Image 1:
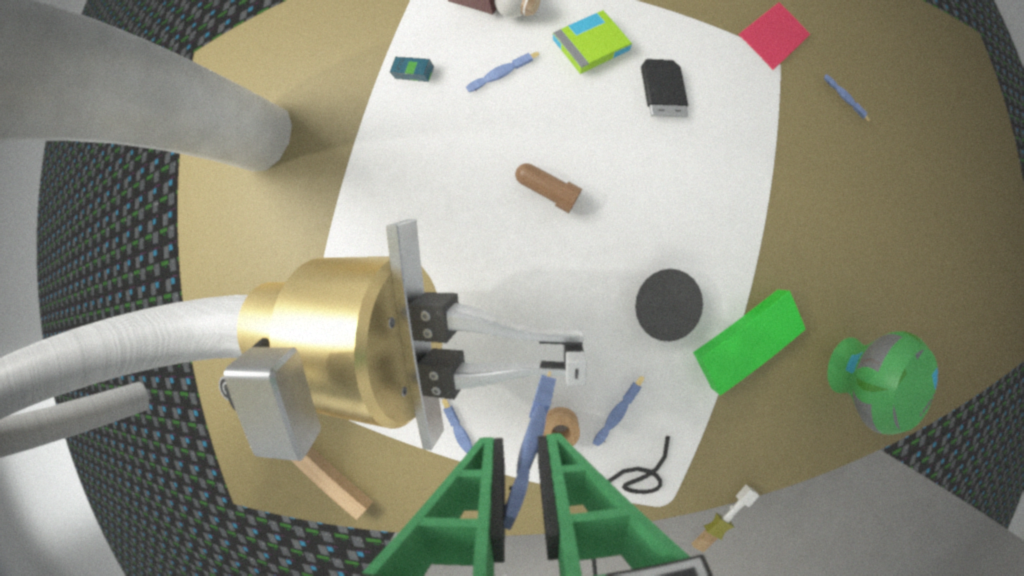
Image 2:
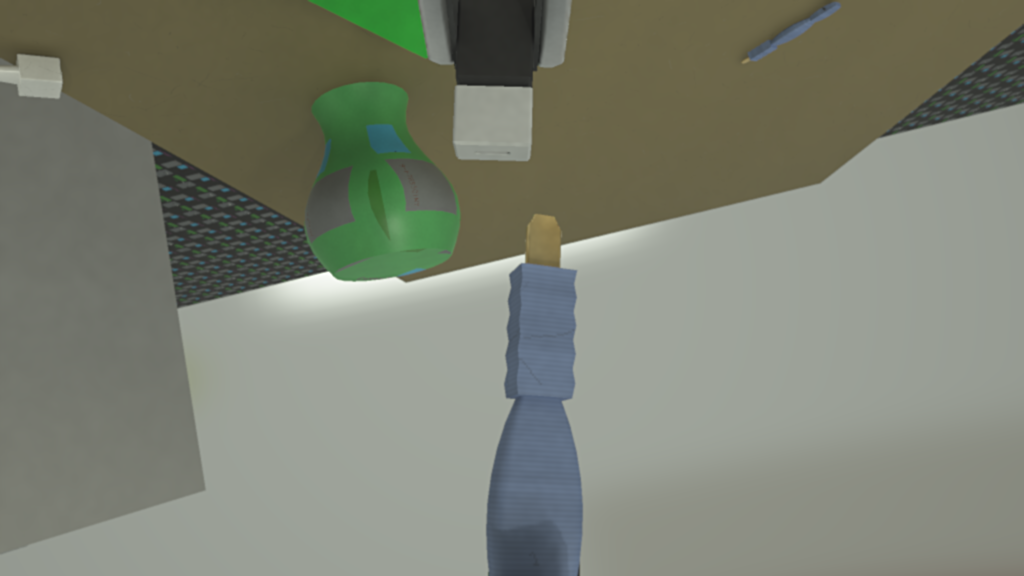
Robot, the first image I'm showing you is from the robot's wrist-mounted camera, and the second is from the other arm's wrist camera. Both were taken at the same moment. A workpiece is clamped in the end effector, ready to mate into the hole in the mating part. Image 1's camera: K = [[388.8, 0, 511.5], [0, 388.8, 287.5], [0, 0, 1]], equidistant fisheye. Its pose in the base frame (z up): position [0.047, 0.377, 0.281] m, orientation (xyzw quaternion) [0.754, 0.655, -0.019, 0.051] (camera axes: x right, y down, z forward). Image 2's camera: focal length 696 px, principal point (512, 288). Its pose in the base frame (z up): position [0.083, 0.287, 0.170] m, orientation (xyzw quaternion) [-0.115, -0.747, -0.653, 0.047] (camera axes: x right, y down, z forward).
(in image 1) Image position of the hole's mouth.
(576, 374)
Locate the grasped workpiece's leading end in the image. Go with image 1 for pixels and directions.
(549, 374)
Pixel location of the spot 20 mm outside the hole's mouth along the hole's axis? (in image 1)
(582, 403)
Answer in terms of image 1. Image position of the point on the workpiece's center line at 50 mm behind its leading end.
(521, 476)
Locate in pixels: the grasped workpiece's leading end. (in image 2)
(544, 216)
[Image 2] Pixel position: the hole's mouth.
(492, 153)
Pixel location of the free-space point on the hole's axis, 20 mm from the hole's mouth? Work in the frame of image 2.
(488, 292)
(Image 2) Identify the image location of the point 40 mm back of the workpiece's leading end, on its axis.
(533, 558)
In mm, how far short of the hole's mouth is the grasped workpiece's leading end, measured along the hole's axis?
11.4 mm
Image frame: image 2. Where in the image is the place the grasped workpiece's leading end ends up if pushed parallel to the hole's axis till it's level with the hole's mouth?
(546, 127)
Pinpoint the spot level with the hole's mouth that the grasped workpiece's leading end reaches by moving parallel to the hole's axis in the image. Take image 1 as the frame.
(548, 358)
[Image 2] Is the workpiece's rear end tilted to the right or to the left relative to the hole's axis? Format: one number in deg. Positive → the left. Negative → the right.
1
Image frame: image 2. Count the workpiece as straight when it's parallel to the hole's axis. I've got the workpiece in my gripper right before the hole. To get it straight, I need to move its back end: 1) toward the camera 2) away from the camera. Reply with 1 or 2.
2
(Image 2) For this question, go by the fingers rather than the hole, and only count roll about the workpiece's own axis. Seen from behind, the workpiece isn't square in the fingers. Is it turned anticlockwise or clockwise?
clockwise
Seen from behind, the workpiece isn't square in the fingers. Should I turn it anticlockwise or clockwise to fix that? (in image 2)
anticlockwise
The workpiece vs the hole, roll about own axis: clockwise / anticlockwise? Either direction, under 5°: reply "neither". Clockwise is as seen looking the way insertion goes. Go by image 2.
clockwise
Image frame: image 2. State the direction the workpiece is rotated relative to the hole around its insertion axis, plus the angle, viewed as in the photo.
clockwise, 17°
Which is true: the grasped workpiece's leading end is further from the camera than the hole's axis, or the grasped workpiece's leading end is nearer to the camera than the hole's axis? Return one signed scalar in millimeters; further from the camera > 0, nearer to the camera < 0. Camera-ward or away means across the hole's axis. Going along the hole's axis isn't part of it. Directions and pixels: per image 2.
-11.0
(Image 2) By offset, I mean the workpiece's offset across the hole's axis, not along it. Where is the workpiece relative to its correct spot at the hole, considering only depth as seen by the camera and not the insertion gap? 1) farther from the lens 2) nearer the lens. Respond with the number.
2
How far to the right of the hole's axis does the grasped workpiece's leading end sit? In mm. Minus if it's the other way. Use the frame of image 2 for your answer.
7.1
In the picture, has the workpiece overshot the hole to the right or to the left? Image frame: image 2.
It has overshot to the right.
